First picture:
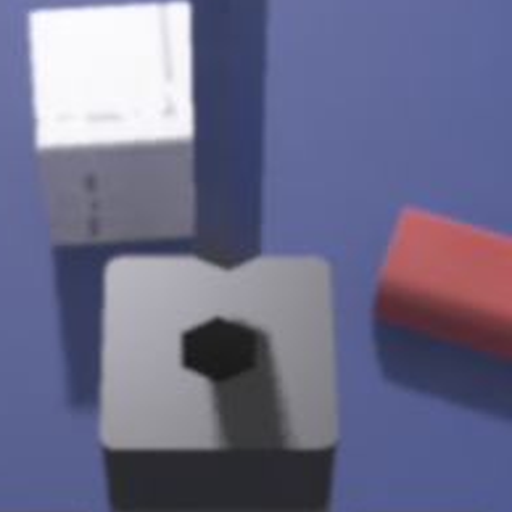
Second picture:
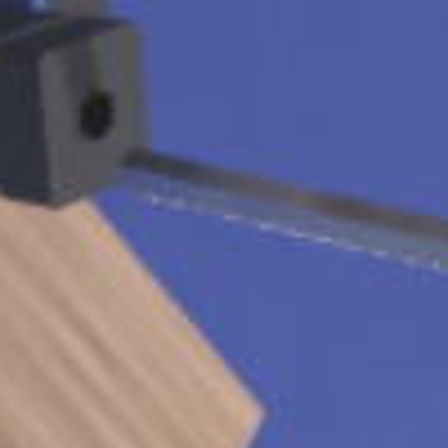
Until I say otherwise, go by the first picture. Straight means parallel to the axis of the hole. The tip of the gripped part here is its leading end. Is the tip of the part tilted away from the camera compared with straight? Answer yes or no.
no
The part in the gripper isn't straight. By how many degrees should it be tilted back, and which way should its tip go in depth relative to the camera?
2.6°, tip away from the camera
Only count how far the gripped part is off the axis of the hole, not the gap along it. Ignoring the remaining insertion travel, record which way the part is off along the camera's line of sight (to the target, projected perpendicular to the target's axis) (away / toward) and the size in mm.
Away, 4 mm
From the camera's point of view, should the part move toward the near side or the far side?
Toward the near side.
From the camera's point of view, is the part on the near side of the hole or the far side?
The far side.
